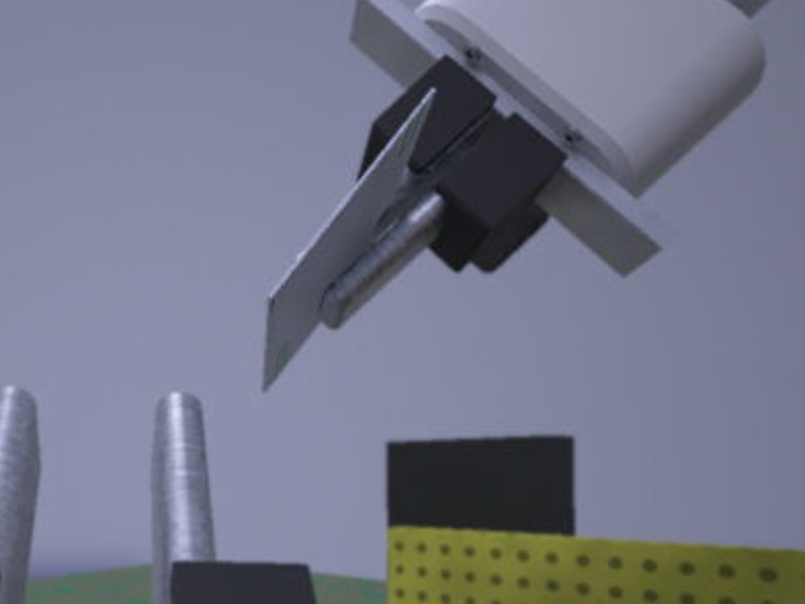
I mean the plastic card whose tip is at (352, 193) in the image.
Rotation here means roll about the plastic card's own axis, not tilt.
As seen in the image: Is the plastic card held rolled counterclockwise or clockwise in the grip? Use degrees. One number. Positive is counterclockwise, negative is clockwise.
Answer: 9
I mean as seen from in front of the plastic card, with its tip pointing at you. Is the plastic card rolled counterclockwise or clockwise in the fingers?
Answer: counterclockwise
